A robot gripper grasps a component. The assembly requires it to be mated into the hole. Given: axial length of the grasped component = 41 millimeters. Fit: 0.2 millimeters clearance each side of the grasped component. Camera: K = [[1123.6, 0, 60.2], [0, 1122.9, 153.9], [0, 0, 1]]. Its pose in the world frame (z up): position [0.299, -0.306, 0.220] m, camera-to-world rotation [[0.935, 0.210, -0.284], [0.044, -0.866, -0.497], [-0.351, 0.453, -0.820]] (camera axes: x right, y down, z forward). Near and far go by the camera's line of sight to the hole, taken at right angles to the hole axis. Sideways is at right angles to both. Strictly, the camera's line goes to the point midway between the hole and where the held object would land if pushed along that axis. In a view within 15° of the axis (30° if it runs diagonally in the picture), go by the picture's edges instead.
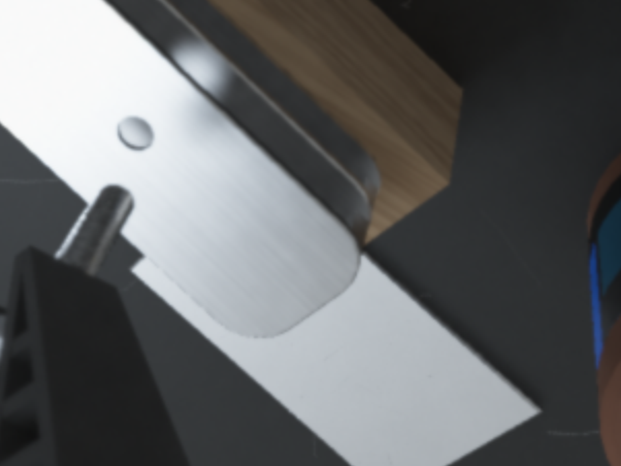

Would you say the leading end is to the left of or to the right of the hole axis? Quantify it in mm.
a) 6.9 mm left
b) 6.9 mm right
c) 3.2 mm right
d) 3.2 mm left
c
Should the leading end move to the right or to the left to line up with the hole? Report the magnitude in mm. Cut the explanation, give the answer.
left, 3.2 mm
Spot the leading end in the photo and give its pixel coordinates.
(116, 199)
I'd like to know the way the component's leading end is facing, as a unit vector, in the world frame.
[-0.02, -0.02, -1.00]
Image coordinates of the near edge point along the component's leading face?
(125, 186)
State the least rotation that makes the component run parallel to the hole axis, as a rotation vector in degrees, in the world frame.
[1, -1, 0]
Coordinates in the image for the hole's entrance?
(135, 133)
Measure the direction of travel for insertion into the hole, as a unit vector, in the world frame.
[0.00, 0.00, -1.00]
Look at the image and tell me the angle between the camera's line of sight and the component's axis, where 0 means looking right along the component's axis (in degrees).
33 degrees
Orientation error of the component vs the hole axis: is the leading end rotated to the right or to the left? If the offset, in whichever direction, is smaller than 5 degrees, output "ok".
ok
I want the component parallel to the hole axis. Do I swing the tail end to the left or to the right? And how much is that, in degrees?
left, 1 degree
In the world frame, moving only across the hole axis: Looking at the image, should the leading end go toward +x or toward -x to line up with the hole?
-x
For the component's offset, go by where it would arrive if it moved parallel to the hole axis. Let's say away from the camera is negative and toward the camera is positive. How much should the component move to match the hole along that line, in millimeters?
+0.9 mm
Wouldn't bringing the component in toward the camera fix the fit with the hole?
Yes
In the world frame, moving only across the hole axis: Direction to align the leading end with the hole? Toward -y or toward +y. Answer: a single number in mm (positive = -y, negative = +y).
-2.2
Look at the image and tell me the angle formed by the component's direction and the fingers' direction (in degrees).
27 degrees
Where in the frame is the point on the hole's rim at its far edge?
(126, 147)
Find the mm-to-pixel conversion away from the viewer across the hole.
5.3
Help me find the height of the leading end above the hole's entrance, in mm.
16.9 mm
